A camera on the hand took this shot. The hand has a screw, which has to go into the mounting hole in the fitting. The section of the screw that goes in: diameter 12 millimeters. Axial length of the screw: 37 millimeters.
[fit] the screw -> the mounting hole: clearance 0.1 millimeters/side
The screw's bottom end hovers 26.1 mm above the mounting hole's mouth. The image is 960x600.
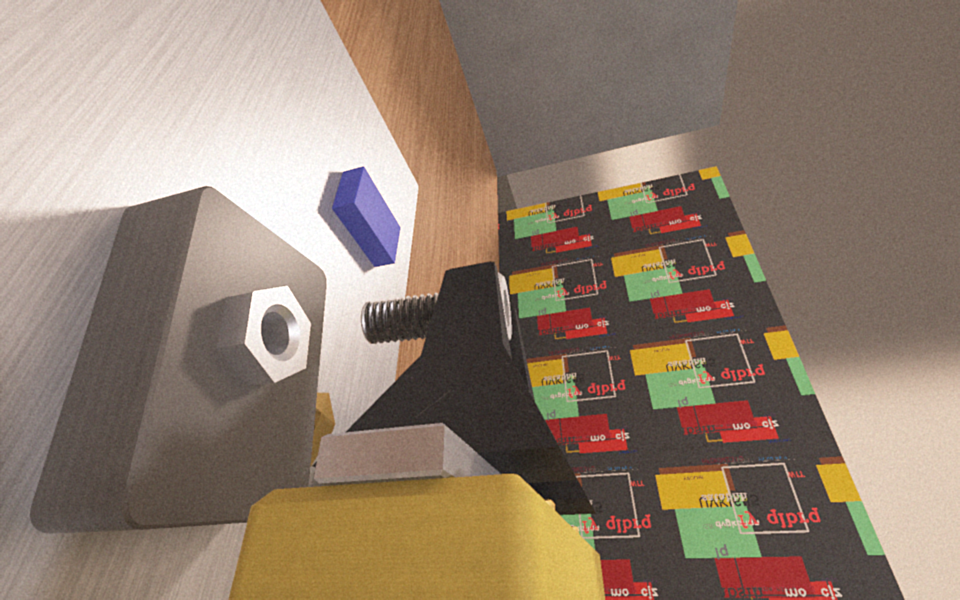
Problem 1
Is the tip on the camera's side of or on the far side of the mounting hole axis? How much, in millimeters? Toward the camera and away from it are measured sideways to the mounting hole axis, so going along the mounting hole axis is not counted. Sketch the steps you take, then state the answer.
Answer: Tip at (369, 322), mounting hole at (281, 332)
Gap along the axis ≈ 26.1 mm
Pushed straight in, it lands at (286, 336)
Its miss has a component of 4.4 px away from the camera
Scale that way ≈ 2.34 px/mm
Offset = 4.4 / 2.34 = 1.9 mm
Final answer: 1.9 mm to the far side
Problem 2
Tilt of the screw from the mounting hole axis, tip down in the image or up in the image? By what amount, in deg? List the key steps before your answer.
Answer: Tip at (369, 322)
30 mm back along its center line: (478, 310)
If it were straight, that would be at (475, 305)
The difference has a component of 6.1 px down in the image
At about 3.92 px/mm, that's 6.1 / 3.92 = 1.6 mm
Its back end leans asin(1.6 / 30) = 3° that way, so its tip points up in the image
Final answer: 3 degrees up
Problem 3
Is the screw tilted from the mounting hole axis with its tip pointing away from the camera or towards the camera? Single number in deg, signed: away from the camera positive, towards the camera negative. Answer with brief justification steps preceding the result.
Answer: If it were straight, the screw would be seen about 62° from end-on
It's seen about 67° from end-on
Its back end leans 67 - 62 = 5° away from the camera, so its tip points towards the camera
Final answer: -5
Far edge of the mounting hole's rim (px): (295, 330)
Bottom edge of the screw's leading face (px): (371, 343)
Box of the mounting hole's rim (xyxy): [265, 310, 295, 354]
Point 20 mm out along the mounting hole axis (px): (344, 321)
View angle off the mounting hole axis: 52 degrees
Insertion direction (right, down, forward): [-0.96, 0.16, 0.25]
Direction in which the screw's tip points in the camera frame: [-0.98, 0.11, 0.17]
